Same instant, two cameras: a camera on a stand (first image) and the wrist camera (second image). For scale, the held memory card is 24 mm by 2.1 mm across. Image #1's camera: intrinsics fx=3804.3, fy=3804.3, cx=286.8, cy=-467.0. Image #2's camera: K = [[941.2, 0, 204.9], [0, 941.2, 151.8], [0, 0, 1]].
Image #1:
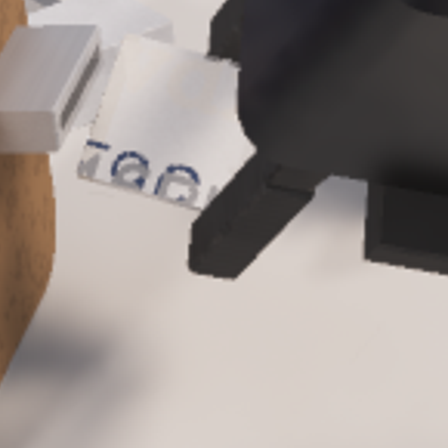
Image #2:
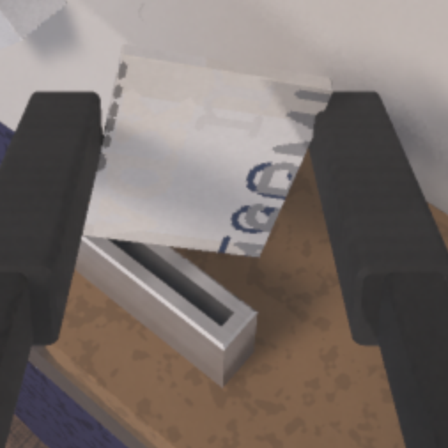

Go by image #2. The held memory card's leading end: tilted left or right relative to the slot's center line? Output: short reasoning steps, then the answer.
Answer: Leading end at (172, 241)
30 mm back along its center line: (225, 79)
If it were straight, that would be at (163, 105)
The difference has a component of 65.2 px right
At about 9.05 px/mm, that's 65.2 / 9.05 = 7.2 mm
Its back end leans asin(7.2 / 30) = 14° that way, so its leading end points left
Answer: left

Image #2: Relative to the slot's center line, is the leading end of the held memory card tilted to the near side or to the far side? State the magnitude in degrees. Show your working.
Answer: Leading end at (172, 241)
30 mm back along its center line: (225, 79)
If it were straight, that would be at (163, 105)
The difference has a component of 27.0 px to the far side
At about 7.13 px/mm, that's 27.0 / 7.13 = 3.8 mm
Its back end leans asin(3.8 / 30) = 7° that way, so its leading end points to the near side
Answer: near side, 7°

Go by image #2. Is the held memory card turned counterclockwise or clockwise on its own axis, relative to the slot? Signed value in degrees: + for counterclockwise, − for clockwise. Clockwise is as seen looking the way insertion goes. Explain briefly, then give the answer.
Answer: Across its leading end, its midline runs from (83, 229) to (258, 252)
Matched to the slot, that would run from (107, 188) to (240, 296)
So it's rolled about 40° counterclockwise
Answer: +40

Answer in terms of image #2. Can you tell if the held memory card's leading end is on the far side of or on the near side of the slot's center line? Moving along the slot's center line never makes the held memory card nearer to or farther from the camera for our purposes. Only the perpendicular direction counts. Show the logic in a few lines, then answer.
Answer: Image #2: leading end at (172, 241), slot at (158, 266)
Image #1: leading end at (101, 104), slot at (80, 87)
Let g be the gap along the axis, d the offset away from image #2's camera, and s the offset to the right in image #2
s ≈ 2.2 mm
In image #2 it looks 3.2 mm out along the axis: 0.47 g + 0.88 d - 0.02 s = 3.2
In image #1 it looks 3.2 mm out along the axis: 0.96 g + 0.27 d - 0.08 s = 3.2
Solving: g = 2.9 mm, d = 2.1 mm
Answer: far side
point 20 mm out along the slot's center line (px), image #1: (205, 85)
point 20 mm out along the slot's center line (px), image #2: (150, 187)
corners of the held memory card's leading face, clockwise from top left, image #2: (84, 223), (257, 245), (258, 258), (82, 236)
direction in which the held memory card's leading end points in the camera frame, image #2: [-0.22, 0.67, 0.71]
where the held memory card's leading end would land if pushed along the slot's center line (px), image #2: (173, 251)
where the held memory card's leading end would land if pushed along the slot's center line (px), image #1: (82, 104)
